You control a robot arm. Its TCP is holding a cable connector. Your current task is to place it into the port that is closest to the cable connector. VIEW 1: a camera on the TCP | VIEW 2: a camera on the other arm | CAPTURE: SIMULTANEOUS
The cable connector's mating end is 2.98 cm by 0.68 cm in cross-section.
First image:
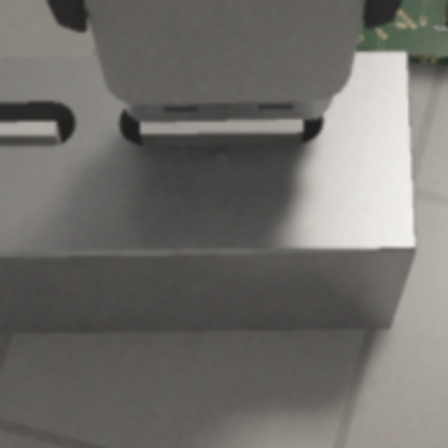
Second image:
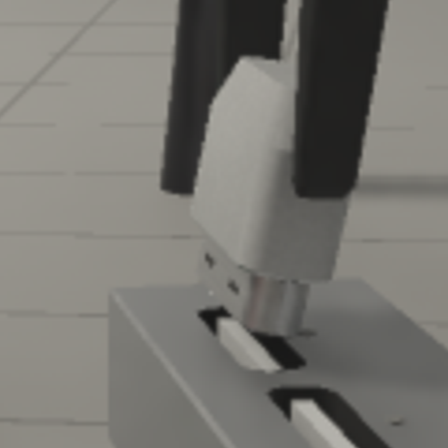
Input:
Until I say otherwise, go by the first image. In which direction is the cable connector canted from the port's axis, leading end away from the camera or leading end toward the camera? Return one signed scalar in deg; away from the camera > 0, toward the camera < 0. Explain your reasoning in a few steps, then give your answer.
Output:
If it were straight, the cable connector would be seen about 45° from end-on
It's seen about 34° from end-on
Its upper end leans 45 - 34 = 11° toward the camera, so its leading end points away from the camera
So: 11
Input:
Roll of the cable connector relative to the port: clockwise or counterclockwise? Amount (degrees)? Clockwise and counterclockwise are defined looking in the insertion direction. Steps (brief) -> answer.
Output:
Across its leading end, its midline runs from x=125, y=99 to x=331, y=94
Matched to the port, that would run from x=125, y=99 to x=331, y=94
So it's rolled about 0°
So: 0°
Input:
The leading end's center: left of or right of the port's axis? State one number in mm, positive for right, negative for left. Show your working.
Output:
Leading end at x=228, y=97, port at x=221, y=121
Gap along the axis ≈ 3.7 mm
Pushed straight in, it lands at x=228, y=119
Its miss has a component of 7.1 px right
Scale that way ≈ 6.82 px/mm
Offset = 7.1 / 6.82 = 1.0 mm
So: 1.0
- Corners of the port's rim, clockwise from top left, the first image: x=120, y=100, x=322, y=98, x=323, y=143, x=120, y=145
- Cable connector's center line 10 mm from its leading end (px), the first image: x=226, y=42
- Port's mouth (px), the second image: x=249, y=337
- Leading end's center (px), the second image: x=245, y=303
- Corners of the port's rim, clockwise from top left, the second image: x=191, y=308, x=252, y=306, x=313, y=368, x=246, y=371
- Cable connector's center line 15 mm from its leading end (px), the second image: x=272, y=174
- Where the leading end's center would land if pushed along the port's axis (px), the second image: x=244, y=335
